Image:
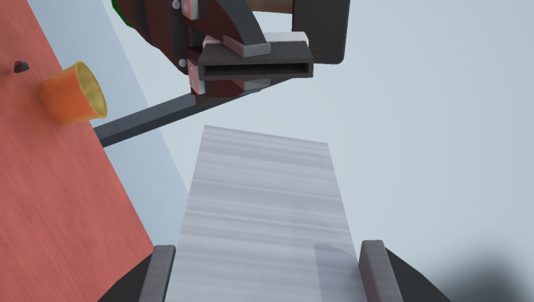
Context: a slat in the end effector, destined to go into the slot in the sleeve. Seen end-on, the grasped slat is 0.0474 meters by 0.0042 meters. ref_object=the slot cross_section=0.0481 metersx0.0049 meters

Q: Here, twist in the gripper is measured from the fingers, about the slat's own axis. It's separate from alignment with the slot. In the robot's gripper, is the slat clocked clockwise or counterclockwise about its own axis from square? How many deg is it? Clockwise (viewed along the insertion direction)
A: Clockwise, 12°

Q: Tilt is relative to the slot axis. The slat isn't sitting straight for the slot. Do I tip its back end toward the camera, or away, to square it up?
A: Toward

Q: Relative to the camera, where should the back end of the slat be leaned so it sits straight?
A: Toward the camera

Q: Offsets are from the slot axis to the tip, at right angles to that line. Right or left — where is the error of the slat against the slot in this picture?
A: Right

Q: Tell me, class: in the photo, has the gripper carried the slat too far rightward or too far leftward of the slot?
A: It has carried it too far rightward.

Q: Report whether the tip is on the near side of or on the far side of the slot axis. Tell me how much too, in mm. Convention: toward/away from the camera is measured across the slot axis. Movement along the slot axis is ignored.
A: Far side, 14 mm

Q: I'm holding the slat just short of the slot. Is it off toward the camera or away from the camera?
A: It's off away from the camera.

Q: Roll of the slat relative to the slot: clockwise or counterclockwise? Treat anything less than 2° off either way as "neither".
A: Clockwise

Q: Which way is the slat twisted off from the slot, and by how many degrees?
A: Clockwise, 12°

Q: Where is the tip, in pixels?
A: [266, 138]

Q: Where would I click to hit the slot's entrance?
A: [255, 69]

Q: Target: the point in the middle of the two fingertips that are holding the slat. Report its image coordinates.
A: [269, 259]

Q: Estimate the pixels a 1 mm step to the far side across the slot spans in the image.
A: 2.1

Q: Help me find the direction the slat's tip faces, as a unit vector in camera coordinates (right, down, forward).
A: [-0.01, -0.56, 0.83]

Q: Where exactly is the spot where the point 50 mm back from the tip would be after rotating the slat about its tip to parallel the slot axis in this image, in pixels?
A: [269, 220]

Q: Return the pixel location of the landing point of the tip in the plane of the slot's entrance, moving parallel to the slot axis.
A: [264, 99]

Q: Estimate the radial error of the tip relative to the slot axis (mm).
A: 15 mm
